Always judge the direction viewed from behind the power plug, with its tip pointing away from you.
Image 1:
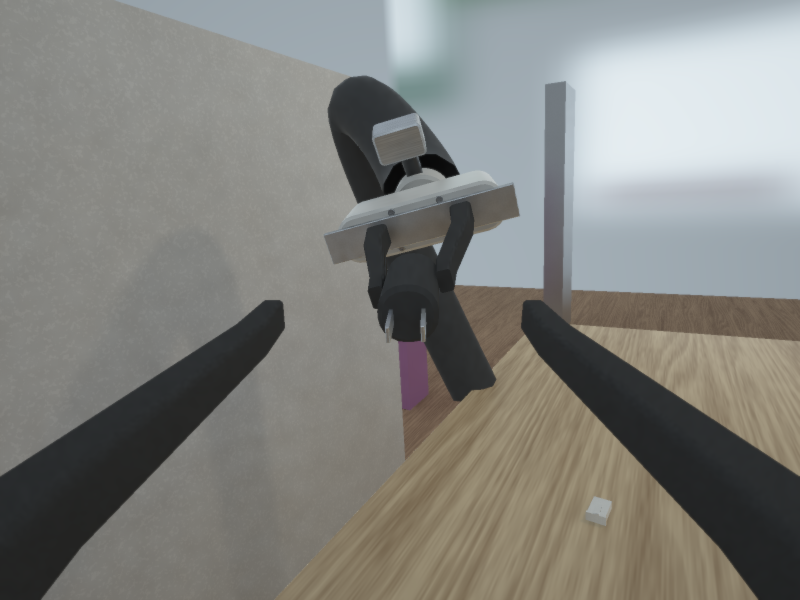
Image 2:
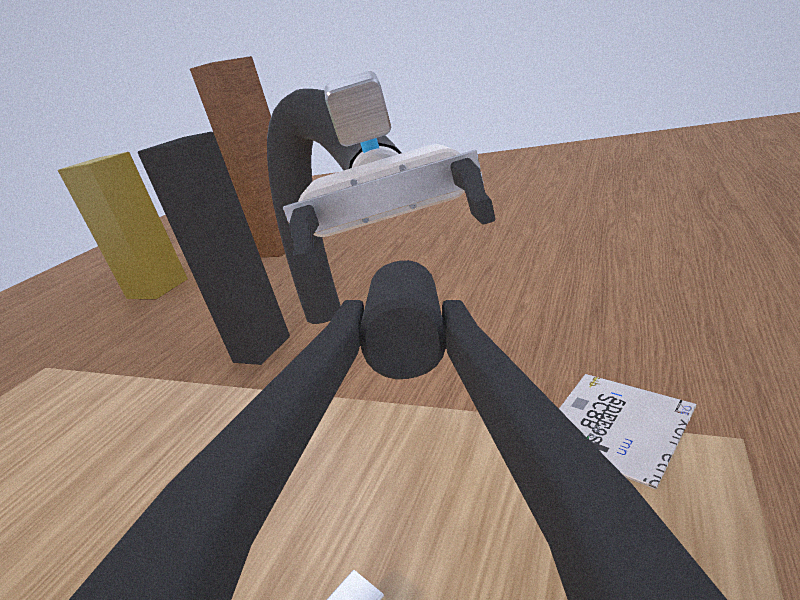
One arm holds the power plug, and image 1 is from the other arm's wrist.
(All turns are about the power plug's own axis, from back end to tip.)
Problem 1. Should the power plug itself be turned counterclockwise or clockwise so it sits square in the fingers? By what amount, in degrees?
clockwise, 12°
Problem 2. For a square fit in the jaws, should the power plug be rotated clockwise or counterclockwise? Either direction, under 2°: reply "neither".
clockwise
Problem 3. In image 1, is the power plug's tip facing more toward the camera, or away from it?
toward
